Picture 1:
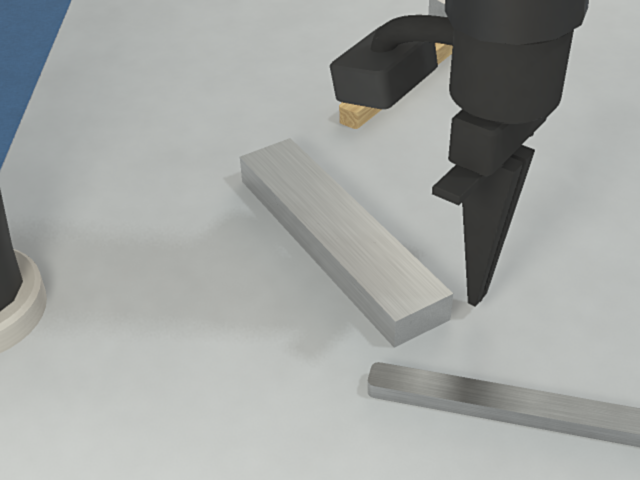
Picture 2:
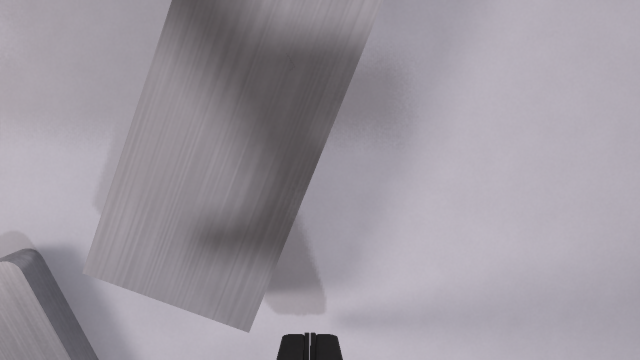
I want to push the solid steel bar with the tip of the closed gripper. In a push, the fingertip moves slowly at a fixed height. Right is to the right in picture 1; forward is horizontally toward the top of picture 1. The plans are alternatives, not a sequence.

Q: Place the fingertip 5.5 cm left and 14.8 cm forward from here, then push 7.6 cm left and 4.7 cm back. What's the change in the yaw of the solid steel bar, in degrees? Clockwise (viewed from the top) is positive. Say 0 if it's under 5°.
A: -24

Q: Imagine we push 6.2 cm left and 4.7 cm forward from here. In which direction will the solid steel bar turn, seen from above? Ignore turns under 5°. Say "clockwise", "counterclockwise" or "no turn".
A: clockwise

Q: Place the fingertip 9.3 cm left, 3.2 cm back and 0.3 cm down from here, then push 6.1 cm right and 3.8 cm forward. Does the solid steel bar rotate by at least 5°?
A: Yes

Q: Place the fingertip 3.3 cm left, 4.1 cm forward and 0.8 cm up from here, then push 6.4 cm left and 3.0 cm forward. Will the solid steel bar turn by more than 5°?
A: Yes.

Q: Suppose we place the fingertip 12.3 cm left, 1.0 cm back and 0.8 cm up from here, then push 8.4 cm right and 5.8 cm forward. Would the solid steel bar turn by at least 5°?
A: Yes.

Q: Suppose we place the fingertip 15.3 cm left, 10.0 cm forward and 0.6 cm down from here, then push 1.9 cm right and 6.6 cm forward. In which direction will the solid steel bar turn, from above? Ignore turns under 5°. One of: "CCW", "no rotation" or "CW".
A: CW
